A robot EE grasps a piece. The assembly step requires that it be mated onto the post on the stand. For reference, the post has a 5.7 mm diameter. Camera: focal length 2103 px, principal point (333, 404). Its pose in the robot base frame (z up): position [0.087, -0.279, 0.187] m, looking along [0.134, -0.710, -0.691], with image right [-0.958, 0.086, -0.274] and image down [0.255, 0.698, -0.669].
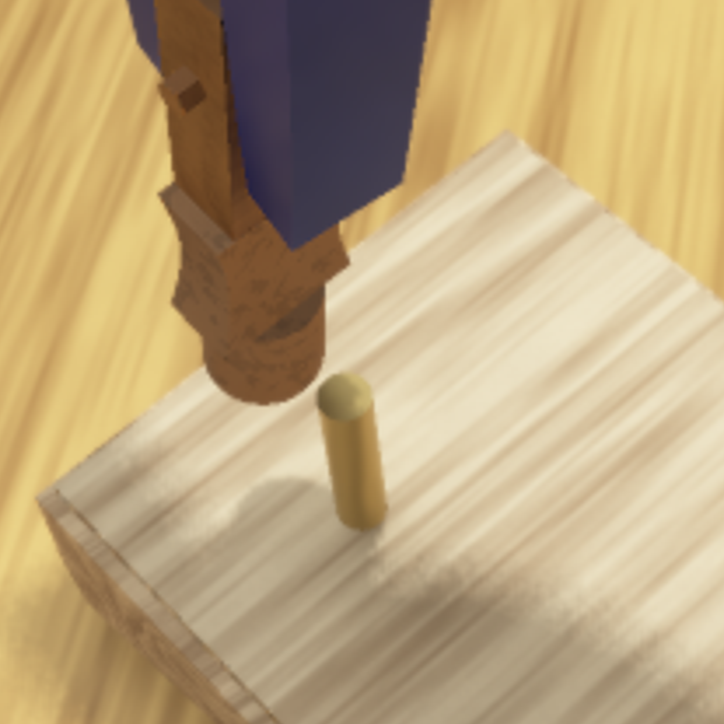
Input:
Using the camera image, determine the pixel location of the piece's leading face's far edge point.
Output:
(255, 298)
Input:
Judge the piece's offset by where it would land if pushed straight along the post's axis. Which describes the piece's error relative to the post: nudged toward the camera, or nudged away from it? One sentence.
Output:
It's nudged away from the camera.
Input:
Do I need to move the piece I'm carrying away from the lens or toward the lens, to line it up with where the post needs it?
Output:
I need to move it toward the lens.
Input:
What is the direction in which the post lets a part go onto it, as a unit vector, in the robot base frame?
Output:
[0.16, -0.24, -0.96]
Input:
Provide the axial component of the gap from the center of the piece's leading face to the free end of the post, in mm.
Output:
6.2 mm
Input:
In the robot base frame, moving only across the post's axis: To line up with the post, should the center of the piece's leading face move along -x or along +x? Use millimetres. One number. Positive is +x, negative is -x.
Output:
-7.0
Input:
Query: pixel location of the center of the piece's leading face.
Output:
(263, 351)
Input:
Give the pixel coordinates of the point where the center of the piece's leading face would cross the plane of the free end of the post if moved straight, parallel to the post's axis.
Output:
(270, 384)
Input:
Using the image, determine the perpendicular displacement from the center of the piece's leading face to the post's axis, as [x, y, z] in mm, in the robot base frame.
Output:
[-7.0, 2.6, -1.9]
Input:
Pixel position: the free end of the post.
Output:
(344, 396)
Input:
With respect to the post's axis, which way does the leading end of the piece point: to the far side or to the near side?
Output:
far side
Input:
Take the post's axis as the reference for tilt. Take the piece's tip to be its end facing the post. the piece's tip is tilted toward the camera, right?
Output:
no
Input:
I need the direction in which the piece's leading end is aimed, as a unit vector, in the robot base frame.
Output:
[0.24, -0.34, -0.91]
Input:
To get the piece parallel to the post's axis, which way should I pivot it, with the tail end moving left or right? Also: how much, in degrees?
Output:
left, 5 deg
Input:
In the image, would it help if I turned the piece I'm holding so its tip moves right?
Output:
Yes
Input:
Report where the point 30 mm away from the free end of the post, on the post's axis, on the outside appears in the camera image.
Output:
(316, 221)
